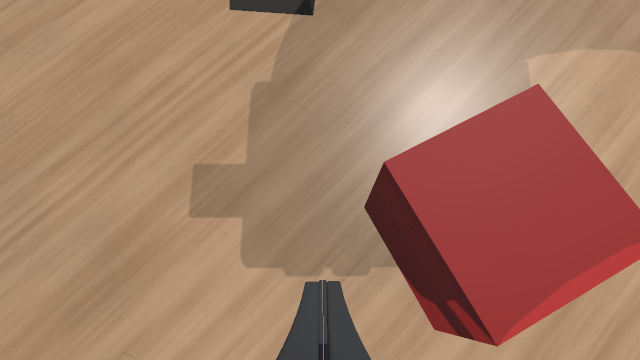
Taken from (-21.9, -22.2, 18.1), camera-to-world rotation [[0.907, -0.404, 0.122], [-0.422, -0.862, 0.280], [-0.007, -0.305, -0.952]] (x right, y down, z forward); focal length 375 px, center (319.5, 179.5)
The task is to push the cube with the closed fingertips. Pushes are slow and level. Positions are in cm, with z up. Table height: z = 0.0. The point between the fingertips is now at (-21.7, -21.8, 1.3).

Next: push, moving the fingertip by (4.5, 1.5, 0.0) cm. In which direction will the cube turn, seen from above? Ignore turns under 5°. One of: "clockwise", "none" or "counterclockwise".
clockwise
